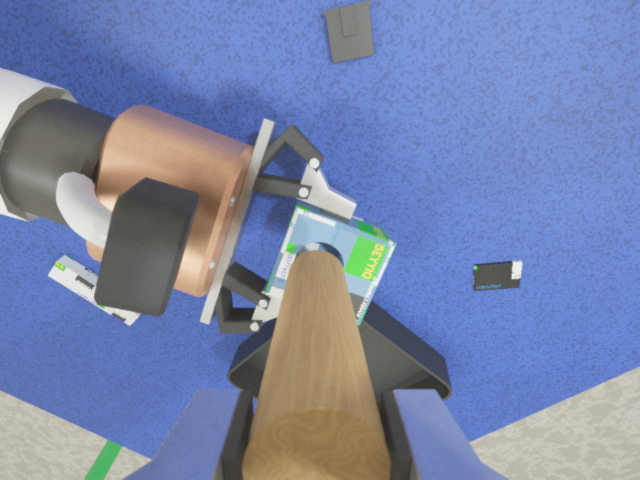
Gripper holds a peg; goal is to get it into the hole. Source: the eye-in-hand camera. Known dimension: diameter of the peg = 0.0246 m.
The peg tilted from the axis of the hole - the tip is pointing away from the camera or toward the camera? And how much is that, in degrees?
Away, 3°
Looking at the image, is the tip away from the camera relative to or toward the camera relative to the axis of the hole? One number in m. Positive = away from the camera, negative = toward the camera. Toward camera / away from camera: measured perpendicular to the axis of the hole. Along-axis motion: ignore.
-0.0048
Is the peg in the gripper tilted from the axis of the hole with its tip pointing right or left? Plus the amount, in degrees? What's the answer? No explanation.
0°
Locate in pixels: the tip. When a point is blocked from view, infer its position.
[316, 277]
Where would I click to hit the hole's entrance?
[318, 266]
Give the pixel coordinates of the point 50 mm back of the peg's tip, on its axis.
[316, 332]
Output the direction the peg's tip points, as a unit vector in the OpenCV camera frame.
[-0.01, -0.23, 0.97]
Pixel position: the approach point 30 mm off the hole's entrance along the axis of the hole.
[318, 290]
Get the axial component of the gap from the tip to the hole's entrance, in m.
0.0266 m
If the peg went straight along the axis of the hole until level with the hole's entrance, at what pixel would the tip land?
[316, 257]
